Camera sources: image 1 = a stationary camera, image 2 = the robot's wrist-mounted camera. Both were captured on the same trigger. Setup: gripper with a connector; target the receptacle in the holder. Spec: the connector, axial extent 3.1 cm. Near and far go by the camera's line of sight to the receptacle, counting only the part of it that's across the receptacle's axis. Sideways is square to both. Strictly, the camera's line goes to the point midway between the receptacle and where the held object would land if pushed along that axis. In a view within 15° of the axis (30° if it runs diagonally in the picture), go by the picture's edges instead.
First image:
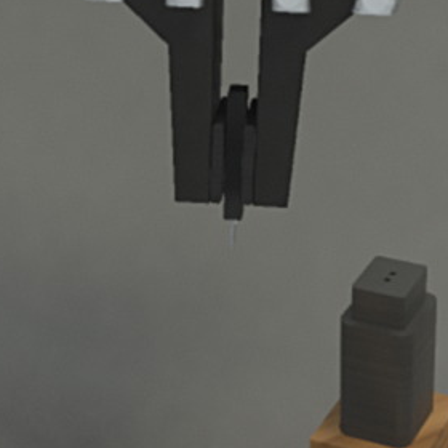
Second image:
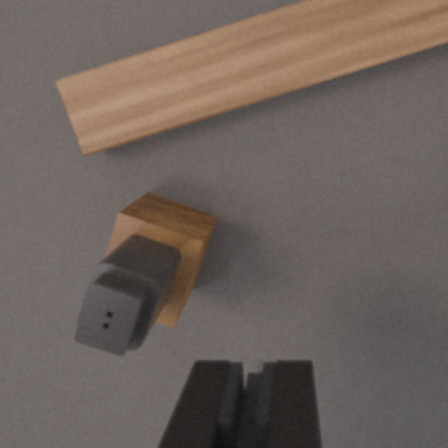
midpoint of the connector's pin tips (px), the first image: (232, 244)
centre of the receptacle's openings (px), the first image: (389, 276)
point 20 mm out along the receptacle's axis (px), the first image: (391, 178)
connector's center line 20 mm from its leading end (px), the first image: (236, 143)
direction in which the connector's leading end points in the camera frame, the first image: [-0.04, 0.96, 0.27]
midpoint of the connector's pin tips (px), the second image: (261, 366)
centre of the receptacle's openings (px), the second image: (107, 320)
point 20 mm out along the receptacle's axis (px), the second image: (68, 369)
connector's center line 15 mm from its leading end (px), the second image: (253, 418)
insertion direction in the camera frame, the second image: [0.00, -0.20, 0.98]
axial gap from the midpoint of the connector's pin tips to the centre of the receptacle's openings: 0 mm
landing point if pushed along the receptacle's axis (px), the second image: (261, 365)
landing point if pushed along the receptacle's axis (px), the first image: (232, 246)
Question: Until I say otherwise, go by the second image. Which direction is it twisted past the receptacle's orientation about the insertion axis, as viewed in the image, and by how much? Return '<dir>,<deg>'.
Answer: counterclockwise,22
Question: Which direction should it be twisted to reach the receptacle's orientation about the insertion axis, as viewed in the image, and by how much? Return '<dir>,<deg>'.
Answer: clockwise,22
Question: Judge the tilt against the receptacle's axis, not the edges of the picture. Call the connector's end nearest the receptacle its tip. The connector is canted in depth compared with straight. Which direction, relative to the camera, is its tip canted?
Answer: Toward the camera
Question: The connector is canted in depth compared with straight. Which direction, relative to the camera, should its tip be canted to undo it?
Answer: Away from the camera
